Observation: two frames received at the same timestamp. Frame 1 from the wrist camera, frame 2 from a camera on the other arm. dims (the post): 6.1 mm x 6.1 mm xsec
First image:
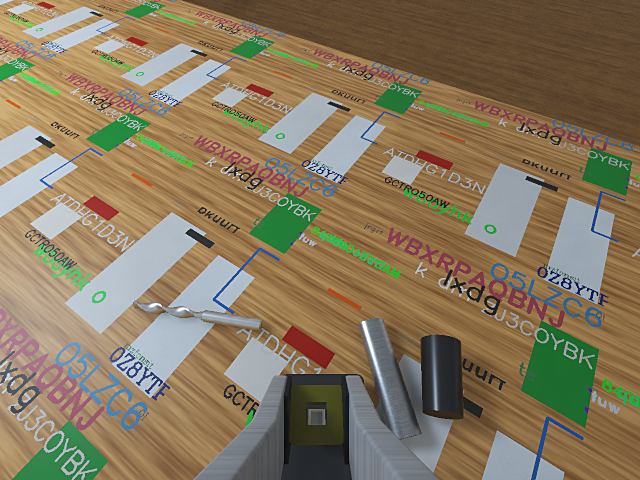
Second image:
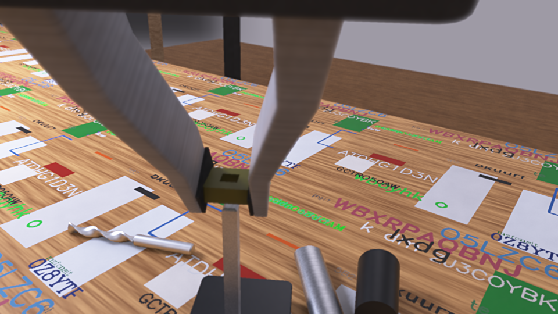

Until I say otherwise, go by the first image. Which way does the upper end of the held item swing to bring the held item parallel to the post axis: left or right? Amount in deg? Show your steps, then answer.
Lower end at (316, 416)
10 mm back along its center line: (316, 411)
If it were straight, that would be at (316, 411)
The difference has a component of 0.0 px left
At about 3.11 px/mm, that's 0.0 / 3.11 = 0.0 mm
Its upper end leans asin(0.0 / 10) = 0° that way
Answer: 0°
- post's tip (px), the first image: (316, 417)
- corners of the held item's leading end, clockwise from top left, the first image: (292, 389), (340, 389), (342, 445), (290, 445)
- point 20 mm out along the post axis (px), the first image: (316, 408)
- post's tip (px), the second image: (230, 205)
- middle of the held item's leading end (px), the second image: (230, 193)
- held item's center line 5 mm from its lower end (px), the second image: (229, 181)
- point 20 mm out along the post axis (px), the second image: (229, 159)
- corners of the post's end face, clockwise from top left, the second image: (226, 202), (236, 202), (235, 208), (224, 207)
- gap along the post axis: 5.6 mm
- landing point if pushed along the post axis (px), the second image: (230, 205)
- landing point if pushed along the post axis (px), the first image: (316, 418)
